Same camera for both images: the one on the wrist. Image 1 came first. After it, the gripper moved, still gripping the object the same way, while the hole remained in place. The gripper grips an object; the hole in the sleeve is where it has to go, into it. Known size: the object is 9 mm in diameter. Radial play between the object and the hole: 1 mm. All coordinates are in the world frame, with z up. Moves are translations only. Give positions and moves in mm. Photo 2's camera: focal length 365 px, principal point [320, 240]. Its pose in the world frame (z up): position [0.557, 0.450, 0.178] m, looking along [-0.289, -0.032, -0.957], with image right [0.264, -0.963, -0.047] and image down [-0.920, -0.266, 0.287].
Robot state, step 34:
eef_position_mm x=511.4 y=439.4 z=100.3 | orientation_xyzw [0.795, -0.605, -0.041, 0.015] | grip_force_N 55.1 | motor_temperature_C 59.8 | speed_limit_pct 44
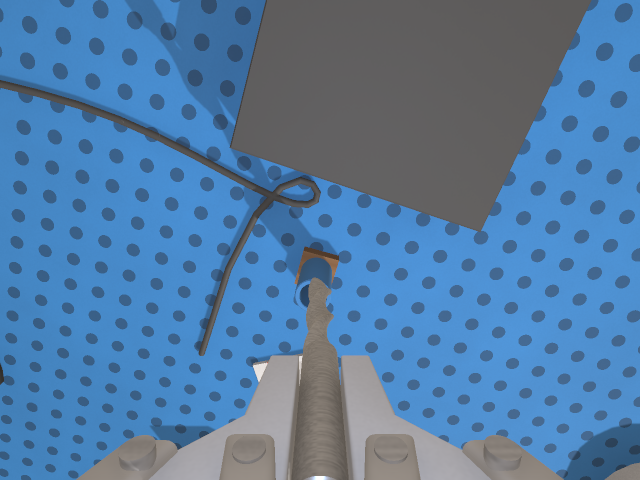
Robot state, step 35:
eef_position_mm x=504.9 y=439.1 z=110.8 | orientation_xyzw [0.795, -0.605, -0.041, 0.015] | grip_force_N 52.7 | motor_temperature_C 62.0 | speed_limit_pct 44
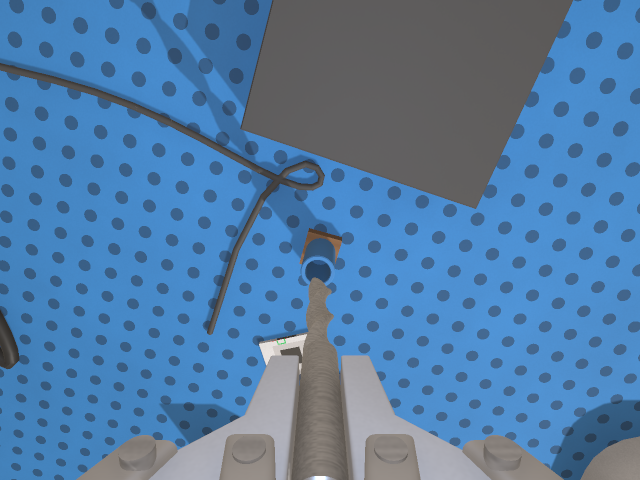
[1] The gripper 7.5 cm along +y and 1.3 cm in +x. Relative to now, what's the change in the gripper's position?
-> x=13.0 y=75.0 z=0.0
